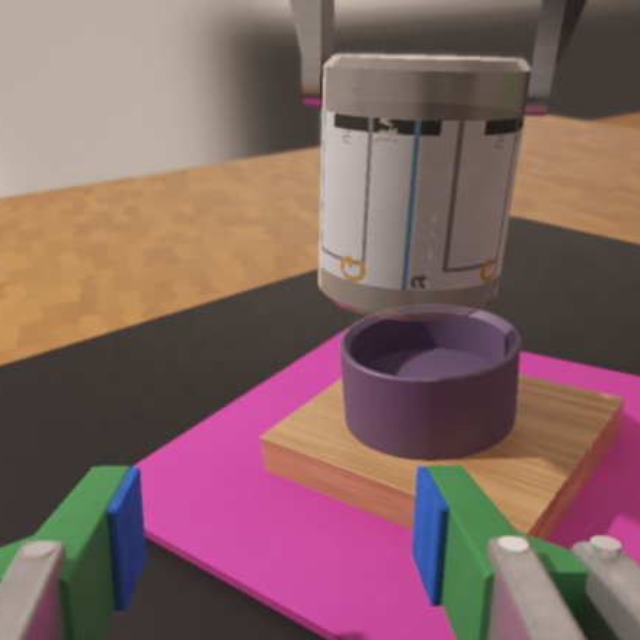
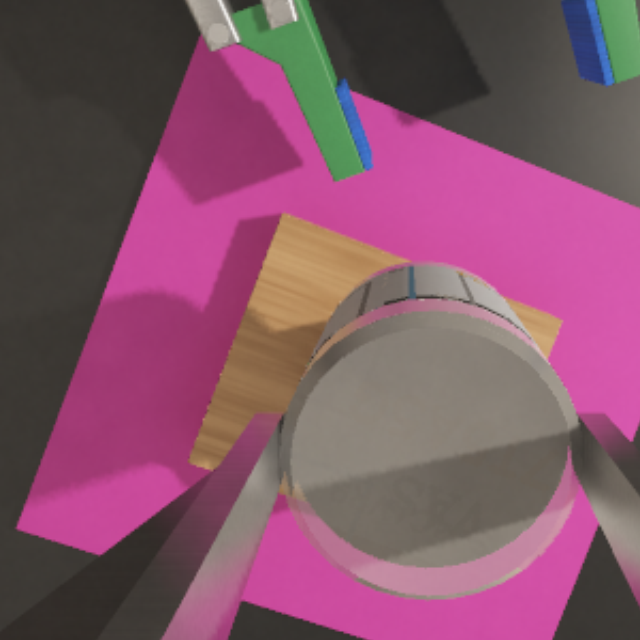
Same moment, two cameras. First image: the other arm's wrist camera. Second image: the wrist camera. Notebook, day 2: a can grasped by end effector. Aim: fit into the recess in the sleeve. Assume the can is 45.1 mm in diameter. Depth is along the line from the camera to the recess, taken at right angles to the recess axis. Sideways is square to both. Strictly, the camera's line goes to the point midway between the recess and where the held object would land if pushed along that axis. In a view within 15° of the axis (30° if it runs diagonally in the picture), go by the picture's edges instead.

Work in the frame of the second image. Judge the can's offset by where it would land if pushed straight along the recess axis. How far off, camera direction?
19.3 mm too close to the camera.
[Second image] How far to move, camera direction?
19.3 mm away from the camera.
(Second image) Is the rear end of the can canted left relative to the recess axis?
yes
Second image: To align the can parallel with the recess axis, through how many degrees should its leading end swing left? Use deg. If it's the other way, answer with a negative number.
+6
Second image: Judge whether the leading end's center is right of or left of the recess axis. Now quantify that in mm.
9.9 mm right
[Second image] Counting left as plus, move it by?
9.9 mm
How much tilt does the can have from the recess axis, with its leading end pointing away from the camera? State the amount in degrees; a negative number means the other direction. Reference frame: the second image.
-1
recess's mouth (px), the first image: (428, 337)
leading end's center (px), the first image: (405, 292)
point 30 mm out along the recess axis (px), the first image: (427, 239)
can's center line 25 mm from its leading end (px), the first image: (414, 191)
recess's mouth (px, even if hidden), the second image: (402, 425)
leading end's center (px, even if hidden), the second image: (422, 361)
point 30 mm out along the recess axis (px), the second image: (415, 469)
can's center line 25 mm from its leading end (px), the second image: (425, 399)
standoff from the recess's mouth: 23.0 mm
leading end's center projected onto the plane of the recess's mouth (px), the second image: (411, 341)
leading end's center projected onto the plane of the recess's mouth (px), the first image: (407, 371)
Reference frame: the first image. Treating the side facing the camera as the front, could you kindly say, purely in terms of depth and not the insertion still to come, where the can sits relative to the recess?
In front of it
